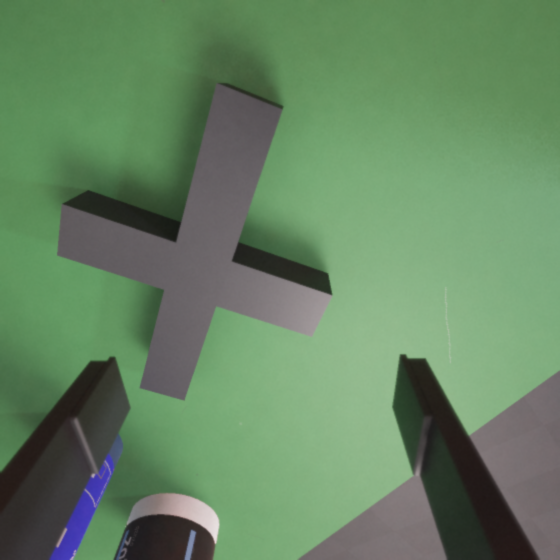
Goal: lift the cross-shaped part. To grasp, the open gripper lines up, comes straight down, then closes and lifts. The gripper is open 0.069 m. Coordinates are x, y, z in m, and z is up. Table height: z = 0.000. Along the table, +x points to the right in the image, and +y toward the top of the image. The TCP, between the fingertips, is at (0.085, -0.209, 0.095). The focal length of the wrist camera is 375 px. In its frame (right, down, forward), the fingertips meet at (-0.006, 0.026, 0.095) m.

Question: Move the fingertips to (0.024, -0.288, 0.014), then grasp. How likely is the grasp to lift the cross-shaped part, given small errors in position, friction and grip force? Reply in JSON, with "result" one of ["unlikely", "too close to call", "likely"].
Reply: {"result": "too close to call"}

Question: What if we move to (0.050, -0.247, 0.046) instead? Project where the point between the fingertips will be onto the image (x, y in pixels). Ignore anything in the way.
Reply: (187, 364)

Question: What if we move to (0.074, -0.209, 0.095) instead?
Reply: (216, 381)

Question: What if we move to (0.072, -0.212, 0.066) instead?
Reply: (226, 325)

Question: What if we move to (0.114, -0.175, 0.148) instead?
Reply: (534, 521)

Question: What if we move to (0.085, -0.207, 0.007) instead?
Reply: (273, 243)

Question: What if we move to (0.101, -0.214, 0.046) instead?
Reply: (312, 301)

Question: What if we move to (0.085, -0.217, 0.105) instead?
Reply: (257, 435)

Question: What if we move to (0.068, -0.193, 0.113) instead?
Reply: (160, 383)
